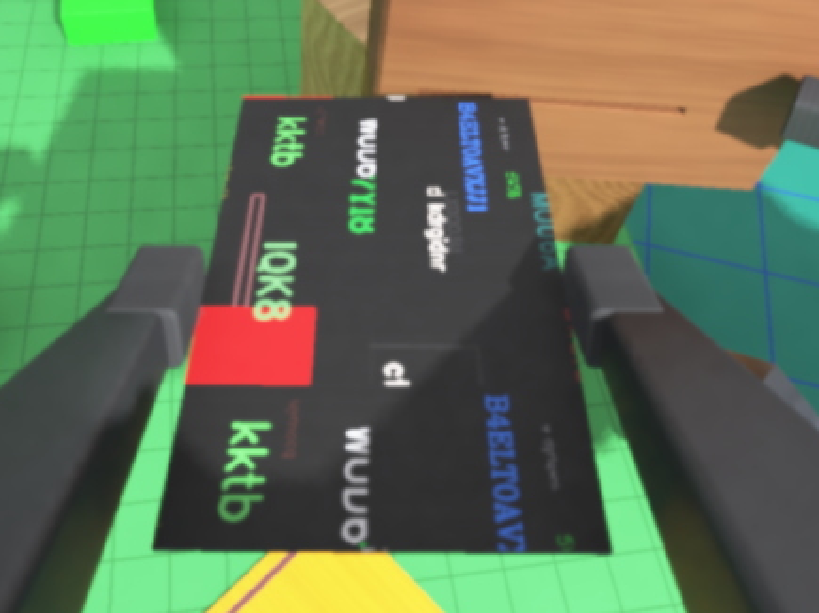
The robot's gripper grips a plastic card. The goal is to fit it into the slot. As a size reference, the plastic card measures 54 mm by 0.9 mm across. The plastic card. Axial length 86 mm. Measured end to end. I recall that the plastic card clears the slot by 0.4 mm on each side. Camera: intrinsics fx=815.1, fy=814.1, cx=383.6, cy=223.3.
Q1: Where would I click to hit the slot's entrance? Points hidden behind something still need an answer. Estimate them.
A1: (552, 102)
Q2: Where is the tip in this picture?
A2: (385, 98)
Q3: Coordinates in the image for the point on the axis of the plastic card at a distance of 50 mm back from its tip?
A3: (383, 307)
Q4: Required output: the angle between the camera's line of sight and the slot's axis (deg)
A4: 45°
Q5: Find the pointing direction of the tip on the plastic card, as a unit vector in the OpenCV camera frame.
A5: [0.01, -0.73, 0.69]
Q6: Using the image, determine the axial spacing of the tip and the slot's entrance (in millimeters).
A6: 7.0 mm
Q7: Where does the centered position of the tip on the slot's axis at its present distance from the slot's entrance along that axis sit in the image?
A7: (556, 127)
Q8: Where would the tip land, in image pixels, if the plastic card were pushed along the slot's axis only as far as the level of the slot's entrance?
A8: (386, 73)
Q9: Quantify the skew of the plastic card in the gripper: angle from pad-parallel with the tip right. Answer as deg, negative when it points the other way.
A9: 0
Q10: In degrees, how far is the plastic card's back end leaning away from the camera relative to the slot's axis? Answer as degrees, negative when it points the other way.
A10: -6
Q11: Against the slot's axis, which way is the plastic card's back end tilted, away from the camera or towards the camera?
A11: Towards
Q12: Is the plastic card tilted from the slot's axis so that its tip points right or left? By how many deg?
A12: Left, 1°
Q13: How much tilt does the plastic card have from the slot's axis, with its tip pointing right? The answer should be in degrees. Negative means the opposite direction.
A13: -1
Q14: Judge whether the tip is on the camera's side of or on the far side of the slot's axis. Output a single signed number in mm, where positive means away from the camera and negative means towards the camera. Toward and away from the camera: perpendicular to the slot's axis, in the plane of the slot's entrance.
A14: -12.2
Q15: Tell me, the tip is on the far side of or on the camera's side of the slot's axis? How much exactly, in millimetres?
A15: Camera's side, 12.2 mm
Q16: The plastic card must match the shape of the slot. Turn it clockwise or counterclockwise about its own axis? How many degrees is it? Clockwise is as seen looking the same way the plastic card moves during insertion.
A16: Clockwise, 5°
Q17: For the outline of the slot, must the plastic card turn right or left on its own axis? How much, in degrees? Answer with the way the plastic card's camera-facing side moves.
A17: Right, 5°
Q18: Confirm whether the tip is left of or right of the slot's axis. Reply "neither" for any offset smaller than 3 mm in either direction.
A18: Left
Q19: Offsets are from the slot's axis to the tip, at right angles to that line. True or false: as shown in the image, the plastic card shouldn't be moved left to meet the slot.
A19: True
